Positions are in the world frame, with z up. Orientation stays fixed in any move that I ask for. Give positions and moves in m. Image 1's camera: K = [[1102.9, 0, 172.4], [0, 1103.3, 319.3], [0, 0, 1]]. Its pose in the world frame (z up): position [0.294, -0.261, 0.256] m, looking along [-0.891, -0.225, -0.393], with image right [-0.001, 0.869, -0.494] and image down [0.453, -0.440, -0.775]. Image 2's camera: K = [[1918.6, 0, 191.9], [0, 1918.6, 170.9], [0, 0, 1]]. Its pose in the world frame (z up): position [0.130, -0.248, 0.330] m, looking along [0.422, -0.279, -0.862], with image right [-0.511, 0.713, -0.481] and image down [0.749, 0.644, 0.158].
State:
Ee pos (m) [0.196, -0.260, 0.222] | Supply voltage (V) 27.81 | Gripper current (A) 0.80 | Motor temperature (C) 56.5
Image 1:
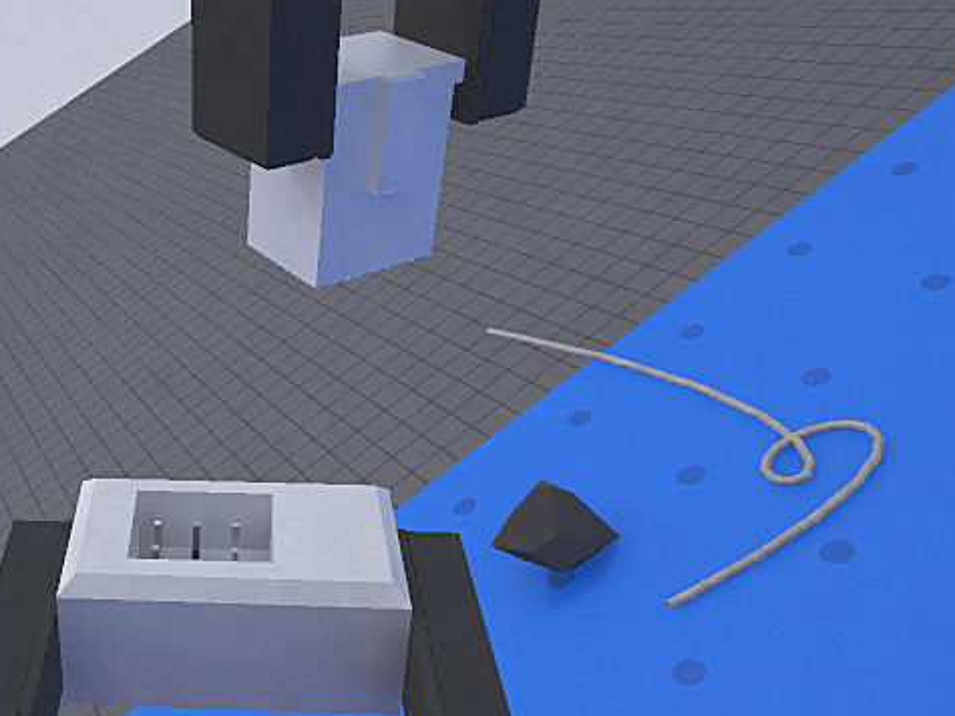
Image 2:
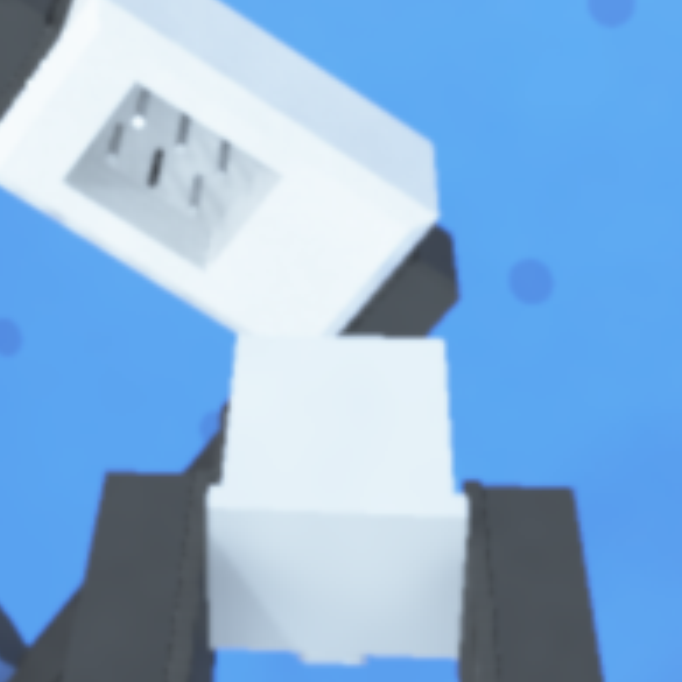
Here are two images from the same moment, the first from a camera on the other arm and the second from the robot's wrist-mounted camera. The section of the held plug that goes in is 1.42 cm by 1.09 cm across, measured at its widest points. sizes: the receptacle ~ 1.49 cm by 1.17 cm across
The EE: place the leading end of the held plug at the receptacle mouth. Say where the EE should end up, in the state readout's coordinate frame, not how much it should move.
[0.201, -0.286, 0.203]
